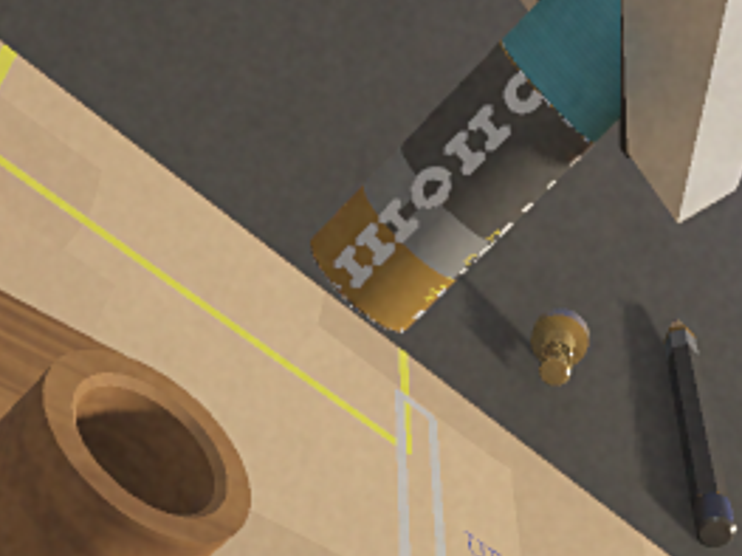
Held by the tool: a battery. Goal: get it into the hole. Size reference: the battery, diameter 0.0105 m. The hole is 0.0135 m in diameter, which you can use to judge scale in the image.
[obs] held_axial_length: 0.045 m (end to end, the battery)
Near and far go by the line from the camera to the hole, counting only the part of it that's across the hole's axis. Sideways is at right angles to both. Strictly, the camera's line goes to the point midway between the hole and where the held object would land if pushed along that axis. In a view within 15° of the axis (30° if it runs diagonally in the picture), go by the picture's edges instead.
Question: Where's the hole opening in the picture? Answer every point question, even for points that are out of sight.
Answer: (153, 444)
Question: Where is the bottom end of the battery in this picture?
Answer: (357, 286)
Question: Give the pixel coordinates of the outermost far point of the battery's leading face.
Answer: (369, 274)
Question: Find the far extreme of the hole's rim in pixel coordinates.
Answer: (185, 415)
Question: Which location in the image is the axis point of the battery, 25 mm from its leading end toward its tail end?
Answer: (573, 67)
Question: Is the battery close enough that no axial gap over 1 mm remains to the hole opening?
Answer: No
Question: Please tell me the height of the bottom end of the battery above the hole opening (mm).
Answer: 20.7 mm
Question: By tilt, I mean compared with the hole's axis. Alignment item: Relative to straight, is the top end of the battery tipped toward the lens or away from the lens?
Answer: The top end is tipped 5° away from the lens.
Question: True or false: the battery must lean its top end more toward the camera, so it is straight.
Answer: True
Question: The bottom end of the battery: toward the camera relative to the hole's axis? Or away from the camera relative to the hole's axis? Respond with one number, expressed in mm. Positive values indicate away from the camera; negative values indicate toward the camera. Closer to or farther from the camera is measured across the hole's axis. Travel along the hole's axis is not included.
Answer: 6.3
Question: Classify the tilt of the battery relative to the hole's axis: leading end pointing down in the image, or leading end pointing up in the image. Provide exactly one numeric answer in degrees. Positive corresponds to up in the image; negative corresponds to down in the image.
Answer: -2
